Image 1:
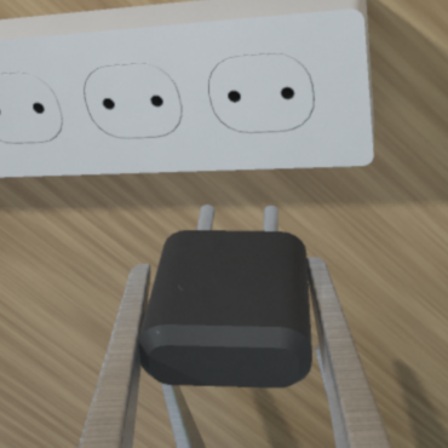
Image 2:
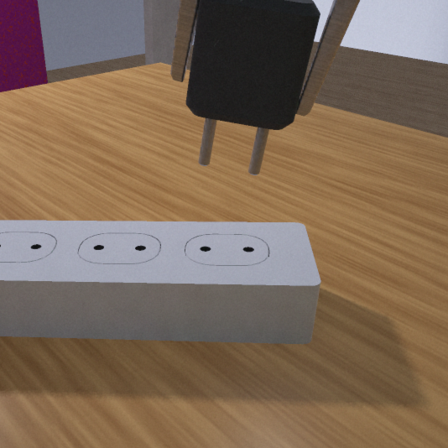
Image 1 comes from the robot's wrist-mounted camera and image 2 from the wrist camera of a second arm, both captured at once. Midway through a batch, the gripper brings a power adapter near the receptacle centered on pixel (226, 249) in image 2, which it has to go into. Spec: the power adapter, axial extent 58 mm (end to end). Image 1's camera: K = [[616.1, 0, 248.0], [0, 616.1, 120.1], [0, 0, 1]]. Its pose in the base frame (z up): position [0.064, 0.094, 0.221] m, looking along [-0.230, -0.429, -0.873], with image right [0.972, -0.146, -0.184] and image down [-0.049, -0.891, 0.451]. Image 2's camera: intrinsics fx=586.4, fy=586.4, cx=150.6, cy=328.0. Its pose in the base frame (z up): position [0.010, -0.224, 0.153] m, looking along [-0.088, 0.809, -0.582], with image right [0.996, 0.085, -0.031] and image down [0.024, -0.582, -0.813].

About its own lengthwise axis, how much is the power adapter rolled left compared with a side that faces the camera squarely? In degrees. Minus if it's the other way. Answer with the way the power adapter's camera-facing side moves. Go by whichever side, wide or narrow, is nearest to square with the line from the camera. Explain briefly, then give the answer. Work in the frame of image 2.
Across its tip, its midline runs from (198, 163) to (259, 174)
Square to the camera, that would run from (198, 163) to (259, 173)
So it's rolled about 2° left
Final answer: 2
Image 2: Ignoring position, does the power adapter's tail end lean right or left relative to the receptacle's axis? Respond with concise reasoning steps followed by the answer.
Tip at (228, 168)
50 mm back along its center line: (256, 21)
If it were straight, that would be at (235, 19)
The difference has a component of 21.4 px right
At about 3.11 px/mm, that's 21.4 / 3.11 = 6.9 mm
Its tail end leans asin(6.9 / 50) = 8° that way, so its tip points left
Final answer: Right
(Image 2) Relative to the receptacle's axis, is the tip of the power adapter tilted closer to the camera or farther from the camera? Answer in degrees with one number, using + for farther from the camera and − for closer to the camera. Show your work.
Tip at (228, 168)
50 mm back along its center line: (256, 21)
If it were straight, that would be at (235, 19)
The difference has a component of 0.3 px closer to the camera
At about 0.49 px/mm, that's 0.3 / 0.49 = 0.6 mm
Its tail end leans asin(0.6 / 50) = 1° that way, so its tip points farther from the camera
Final answer: 1
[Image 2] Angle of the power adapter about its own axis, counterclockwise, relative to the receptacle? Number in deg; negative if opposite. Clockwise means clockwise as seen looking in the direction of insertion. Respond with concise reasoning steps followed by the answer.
Across its tip, its midline runs from (198, 163) to (259, 174)
Matched to the receptacle, that would run from (197, 164) to (259, 172)
So it's rolled about 8° clockwise
Final answer: -8
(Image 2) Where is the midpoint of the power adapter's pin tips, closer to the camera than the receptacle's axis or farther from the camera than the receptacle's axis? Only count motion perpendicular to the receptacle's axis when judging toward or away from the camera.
Closer
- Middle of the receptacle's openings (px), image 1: (260, 94)
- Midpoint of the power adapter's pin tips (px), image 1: (239, 210)
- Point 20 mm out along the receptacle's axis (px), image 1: (250, 120)
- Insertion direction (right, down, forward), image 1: [0.18, -0.45, 0.87]
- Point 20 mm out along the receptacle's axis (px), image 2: (228, 207)
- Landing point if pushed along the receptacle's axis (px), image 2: (223, 269)
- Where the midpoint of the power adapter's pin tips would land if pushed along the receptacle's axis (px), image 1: (263, 140)
